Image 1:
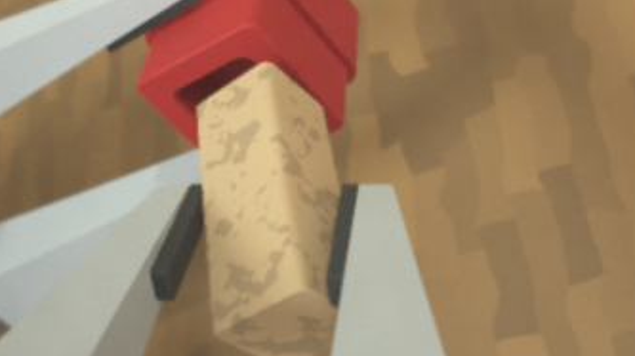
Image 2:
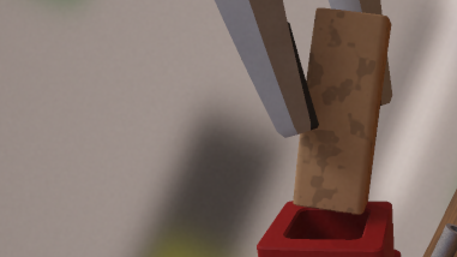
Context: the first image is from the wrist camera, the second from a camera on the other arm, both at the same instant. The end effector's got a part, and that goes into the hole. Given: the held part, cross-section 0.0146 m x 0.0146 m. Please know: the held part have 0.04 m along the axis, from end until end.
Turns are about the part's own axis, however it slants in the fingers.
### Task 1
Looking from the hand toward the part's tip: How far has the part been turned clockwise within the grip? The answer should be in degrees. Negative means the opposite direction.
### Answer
-30
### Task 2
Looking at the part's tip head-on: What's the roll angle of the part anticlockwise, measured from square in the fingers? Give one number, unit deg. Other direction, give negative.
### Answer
-30
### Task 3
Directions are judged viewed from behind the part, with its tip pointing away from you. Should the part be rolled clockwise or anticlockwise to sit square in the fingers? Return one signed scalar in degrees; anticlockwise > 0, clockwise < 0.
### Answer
-30
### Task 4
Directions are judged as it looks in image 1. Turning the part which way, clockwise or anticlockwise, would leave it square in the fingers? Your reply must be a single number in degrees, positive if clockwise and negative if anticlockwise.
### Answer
30
